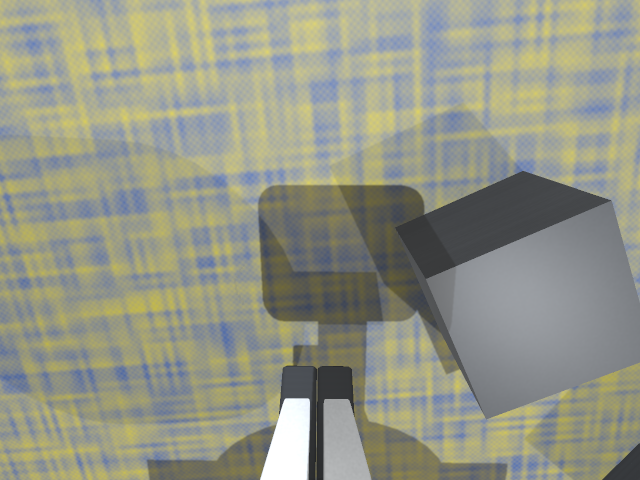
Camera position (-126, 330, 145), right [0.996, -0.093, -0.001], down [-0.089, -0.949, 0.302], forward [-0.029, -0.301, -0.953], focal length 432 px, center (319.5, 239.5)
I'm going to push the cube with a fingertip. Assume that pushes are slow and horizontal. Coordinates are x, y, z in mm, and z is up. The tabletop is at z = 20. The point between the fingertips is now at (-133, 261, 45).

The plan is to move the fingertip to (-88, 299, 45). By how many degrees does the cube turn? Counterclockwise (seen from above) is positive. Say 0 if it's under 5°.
-36

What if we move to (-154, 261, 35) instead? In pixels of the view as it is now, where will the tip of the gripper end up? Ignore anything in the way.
(246, 359)

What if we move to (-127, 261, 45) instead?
(341, 373)

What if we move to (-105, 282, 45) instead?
(419, 296)

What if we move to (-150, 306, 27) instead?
(241, 203)
